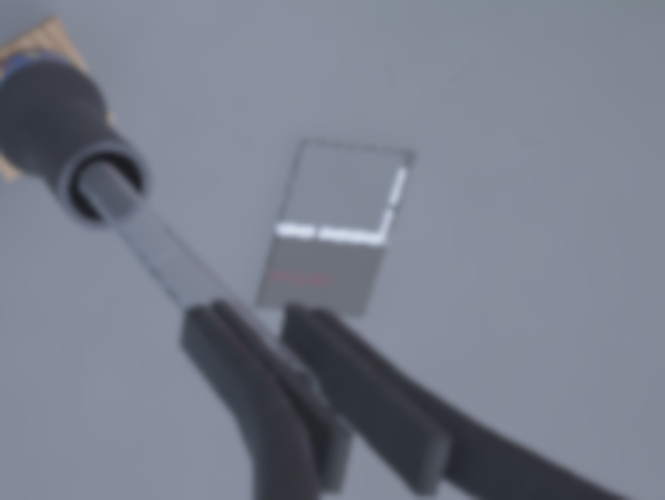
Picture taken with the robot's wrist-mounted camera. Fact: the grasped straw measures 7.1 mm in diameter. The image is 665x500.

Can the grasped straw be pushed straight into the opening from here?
Yes. It's lined up and straight, so slide it straight in.
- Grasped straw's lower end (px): (98, 180)
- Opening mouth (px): (105, 186)
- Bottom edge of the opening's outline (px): (101, 222)
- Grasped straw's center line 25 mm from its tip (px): (139, 227)
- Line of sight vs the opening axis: 26°
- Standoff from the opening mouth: 0.2 mm
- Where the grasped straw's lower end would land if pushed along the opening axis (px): (98, 180)
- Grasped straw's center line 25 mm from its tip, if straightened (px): (141, 230)
